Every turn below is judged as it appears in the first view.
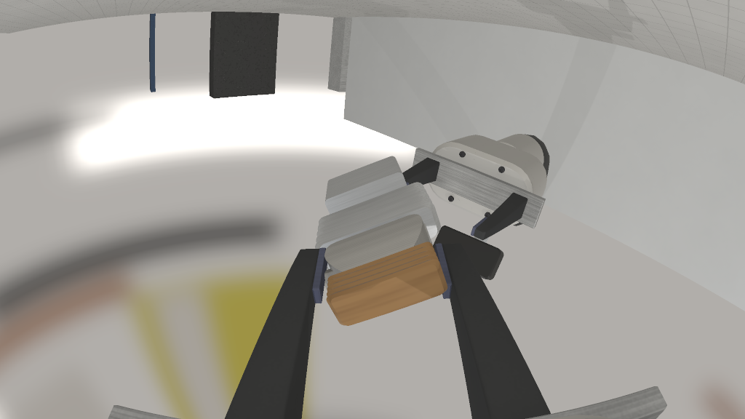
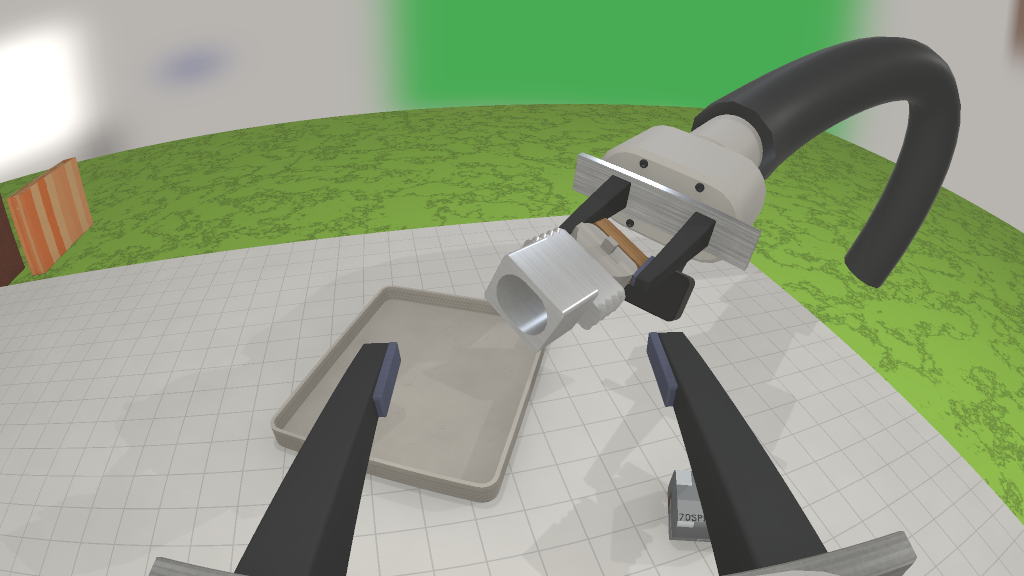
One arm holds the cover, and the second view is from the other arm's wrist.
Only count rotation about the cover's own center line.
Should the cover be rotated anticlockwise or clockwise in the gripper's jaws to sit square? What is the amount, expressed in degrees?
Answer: clockwise, 18°

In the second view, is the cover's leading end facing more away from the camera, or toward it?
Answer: toward

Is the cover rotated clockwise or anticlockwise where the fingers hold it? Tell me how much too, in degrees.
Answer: anticlockwise, 18°
